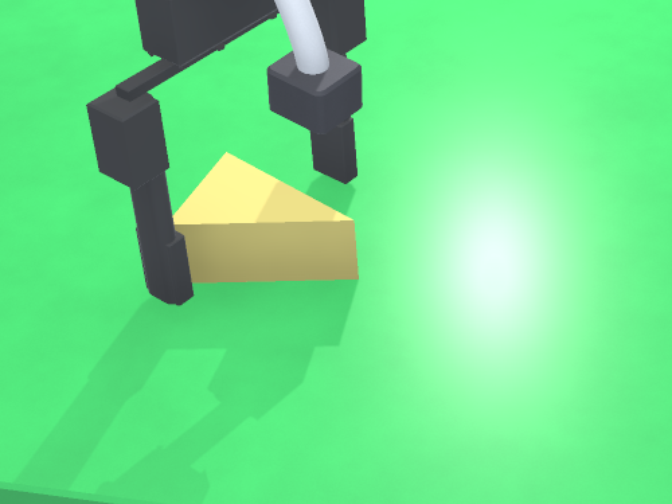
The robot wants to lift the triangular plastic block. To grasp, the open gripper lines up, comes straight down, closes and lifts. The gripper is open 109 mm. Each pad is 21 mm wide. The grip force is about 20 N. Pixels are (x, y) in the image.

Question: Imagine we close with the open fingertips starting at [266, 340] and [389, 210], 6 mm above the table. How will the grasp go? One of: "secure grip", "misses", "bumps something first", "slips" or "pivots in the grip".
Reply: secure grip
